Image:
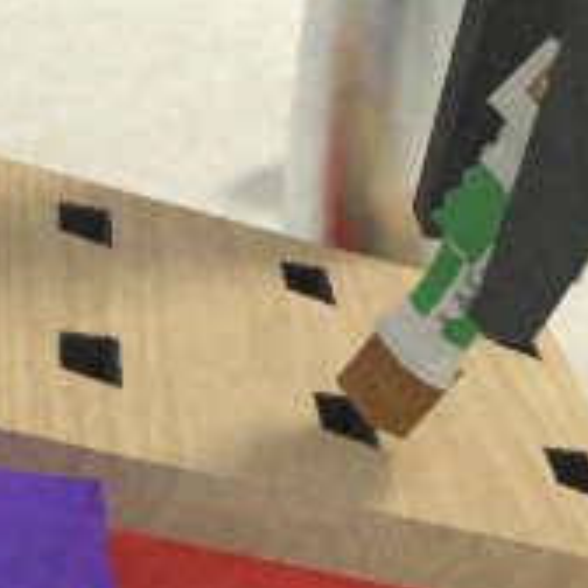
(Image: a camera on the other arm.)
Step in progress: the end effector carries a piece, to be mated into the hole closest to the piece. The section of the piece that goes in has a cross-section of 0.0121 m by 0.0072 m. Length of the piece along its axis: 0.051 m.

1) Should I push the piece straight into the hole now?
No. Tilt the piece's rear end 17° left and 7° to the near side, pivoting on its tip. Roll it 29° clockwise, as seen from its rear end. Move the piece 0.0021 m left and 0.0016 m to the far side. Then guide it straight in.
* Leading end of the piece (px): [365, 406]
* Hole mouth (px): [345, 416]
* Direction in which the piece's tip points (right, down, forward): [-0.61, 0.65, 0.46]
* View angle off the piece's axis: 72°
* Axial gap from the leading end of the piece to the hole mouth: 0.0035 m
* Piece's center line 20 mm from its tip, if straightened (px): [420, 278]
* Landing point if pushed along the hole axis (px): [356, 427]
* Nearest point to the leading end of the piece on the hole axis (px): [354, 395]
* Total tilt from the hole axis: 19°
